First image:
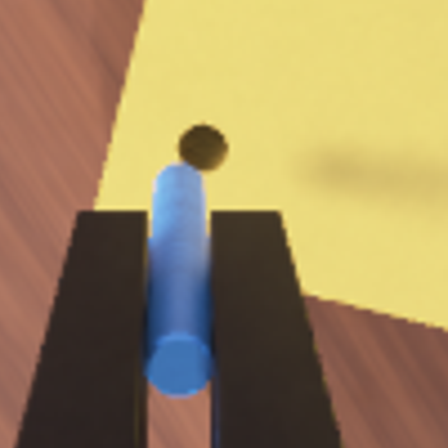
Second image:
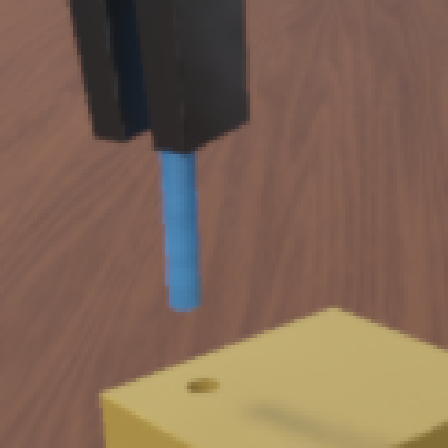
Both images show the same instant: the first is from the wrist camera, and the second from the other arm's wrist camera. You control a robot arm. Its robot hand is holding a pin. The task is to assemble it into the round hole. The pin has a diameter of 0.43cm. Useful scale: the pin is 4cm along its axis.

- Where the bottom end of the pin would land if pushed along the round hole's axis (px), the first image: (183, 151)
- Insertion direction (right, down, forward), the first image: [0.04, -0.33, 0.94]
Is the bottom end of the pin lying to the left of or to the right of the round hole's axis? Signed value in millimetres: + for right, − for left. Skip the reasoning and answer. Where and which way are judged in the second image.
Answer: -1.5
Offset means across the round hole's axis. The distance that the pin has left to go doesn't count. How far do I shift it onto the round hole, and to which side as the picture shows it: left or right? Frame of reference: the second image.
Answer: 1.5 mm to the right
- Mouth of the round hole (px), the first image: (202, 148)
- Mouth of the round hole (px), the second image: (203, 386)
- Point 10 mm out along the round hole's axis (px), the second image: (197, 315)
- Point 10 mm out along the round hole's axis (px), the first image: (199, 179)
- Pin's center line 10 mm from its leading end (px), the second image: (182, 231)
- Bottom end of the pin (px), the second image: (185, 305)
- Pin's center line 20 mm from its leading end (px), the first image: (179, 264)
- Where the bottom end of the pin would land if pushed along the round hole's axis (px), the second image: (192, 383)
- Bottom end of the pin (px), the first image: (179, 186)
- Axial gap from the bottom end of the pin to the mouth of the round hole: 11.2 mm
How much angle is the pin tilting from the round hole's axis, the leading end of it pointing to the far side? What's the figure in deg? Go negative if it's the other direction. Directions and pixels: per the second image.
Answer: 1.4
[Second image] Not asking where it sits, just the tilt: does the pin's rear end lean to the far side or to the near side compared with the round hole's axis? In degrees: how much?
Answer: 1.4 deg to the near side
